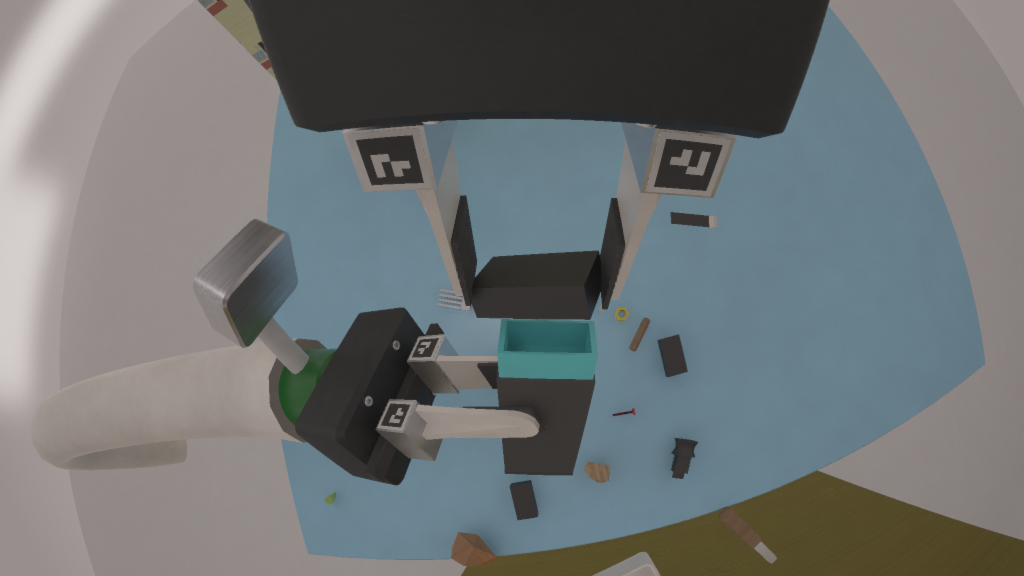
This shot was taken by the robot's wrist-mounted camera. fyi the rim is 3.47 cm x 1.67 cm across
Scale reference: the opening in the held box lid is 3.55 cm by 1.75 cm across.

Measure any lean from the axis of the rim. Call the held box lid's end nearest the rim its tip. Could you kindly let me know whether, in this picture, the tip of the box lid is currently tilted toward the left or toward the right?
The tip is tilted toward the right.

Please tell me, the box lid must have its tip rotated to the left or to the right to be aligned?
To the left.

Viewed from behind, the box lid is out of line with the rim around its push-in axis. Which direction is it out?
Clockwise

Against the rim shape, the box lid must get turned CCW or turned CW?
CCW

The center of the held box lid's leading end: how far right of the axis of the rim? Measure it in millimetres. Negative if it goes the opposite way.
-2.9

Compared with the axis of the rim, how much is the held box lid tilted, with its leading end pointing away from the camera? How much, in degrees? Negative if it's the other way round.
-9

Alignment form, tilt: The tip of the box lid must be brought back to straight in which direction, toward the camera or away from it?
The tip must be brought back 9° away from the camera.

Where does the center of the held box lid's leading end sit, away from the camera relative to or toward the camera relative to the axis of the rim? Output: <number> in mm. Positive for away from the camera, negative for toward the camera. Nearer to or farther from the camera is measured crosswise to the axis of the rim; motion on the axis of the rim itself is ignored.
1.8

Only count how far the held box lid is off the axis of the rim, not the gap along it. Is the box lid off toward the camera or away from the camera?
away from the camera

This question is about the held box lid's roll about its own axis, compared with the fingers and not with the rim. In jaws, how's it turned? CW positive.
+19°

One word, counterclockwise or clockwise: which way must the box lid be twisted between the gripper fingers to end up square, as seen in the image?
counterclockwise

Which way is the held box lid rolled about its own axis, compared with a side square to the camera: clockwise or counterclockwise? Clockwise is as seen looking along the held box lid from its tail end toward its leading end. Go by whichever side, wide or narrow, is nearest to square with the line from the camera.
clockwise
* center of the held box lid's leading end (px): (541, 300)
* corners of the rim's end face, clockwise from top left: (501, 319), (594, 321), (598, 355), (497, 353)
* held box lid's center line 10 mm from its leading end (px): (534, 274)
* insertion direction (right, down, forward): [0.03, 0.77, 0.64]
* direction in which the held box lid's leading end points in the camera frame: [0.26, 0.84, 0.47]
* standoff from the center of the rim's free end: 15.5 mm
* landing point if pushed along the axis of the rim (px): (539, 332)
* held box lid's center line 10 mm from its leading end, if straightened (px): (541, 277)
